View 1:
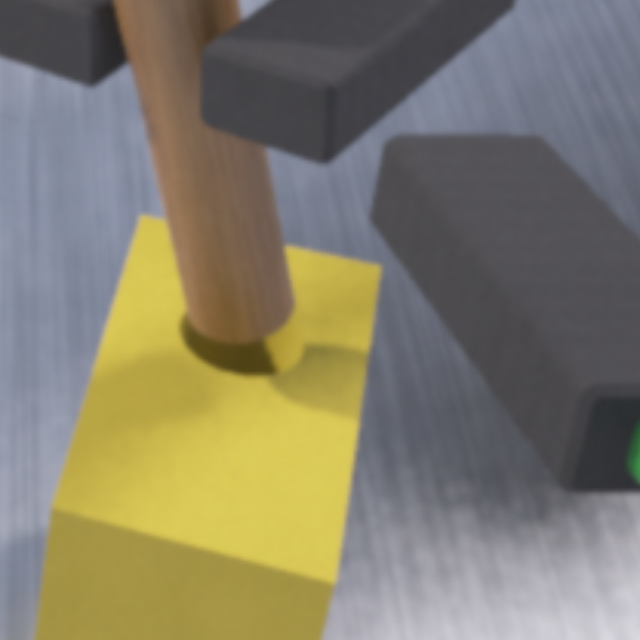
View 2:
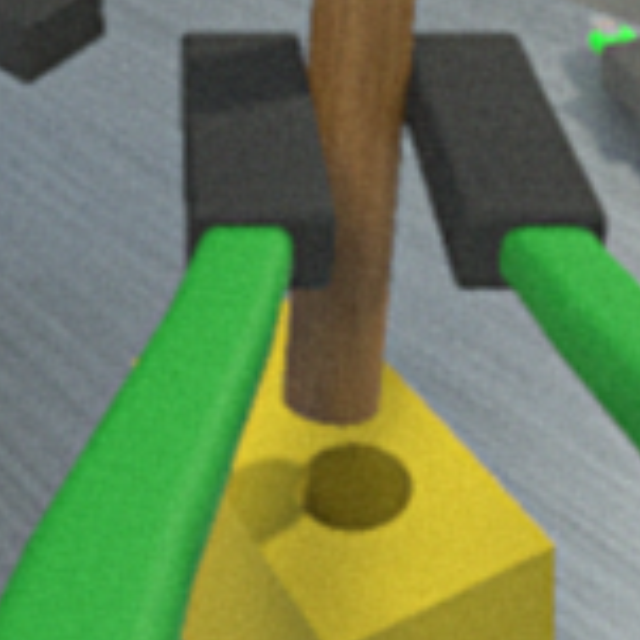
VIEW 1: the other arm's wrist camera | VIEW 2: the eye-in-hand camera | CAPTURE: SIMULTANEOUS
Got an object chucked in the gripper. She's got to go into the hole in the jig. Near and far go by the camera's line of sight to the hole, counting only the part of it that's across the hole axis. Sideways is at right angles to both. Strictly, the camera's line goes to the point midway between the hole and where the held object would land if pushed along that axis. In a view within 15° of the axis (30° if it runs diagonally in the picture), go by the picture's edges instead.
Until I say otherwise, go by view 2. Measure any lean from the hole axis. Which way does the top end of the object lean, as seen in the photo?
Right
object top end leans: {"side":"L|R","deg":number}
{"side":"R","deg":9}
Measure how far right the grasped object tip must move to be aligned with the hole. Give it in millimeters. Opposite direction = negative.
1.4
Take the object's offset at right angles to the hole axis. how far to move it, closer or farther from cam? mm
closer, 3.8 mm
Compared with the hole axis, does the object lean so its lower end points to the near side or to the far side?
Near side
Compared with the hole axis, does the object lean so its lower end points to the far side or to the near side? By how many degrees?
15° to the near side
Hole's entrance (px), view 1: (240, 335)
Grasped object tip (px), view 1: (240, 304)
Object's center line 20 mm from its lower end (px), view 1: (204, 134)
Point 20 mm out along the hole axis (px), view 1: (273, 158)
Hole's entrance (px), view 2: (353, 485)
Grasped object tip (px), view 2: (330, 401)
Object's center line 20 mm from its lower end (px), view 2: (347, 198)
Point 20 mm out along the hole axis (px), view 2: (338, 314)
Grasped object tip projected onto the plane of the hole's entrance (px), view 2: (335, 456)
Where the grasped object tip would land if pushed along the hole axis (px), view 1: (229, 362)
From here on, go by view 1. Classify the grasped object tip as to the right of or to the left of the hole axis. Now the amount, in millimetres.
0.5 mm left
